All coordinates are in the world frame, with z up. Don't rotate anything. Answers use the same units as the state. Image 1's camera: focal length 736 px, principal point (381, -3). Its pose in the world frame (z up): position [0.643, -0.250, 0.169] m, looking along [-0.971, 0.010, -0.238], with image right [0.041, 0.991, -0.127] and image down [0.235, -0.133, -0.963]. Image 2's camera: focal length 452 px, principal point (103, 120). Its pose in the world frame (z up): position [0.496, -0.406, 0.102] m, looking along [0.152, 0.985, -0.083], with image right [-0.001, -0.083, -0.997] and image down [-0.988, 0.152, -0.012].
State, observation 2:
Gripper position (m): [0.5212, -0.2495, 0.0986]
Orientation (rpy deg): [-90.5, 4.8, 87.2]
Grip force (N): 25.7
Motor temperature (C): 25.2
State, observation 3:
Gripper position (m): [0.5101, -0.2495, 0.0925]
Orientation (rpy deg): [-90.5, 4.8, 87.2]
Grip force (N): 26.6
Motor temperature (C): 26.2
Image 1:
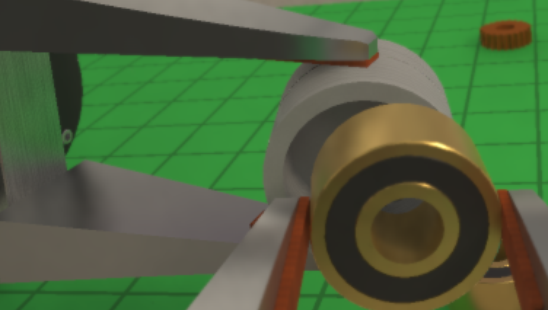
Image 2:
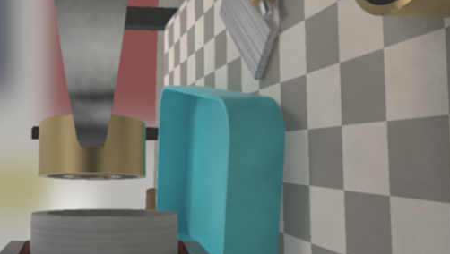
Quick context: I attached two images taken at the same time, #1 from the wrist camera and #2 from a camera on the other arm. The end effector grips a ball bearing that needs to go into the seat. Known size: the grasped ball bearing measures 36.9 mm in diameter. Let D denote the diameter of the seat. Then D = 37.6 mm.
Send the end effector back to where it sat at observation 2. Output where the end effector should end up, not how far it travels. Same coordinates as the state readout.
[0.5212, -0.2495, 0.0986]
